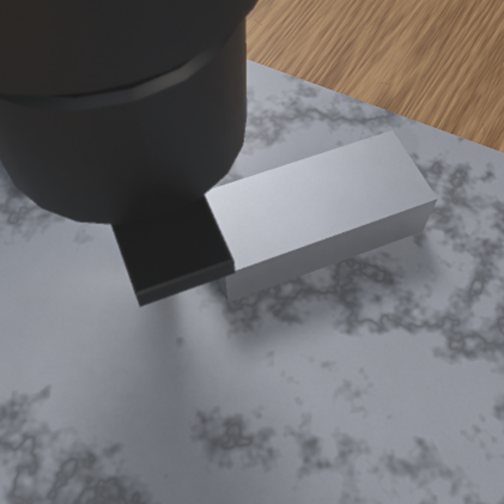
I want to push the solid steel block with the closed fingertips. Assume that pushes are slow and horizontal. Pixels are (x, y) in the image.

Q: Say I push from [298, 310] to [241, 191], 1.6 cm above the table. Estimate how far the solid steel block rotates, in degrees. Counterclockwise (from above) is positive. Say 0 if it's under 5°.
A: -45
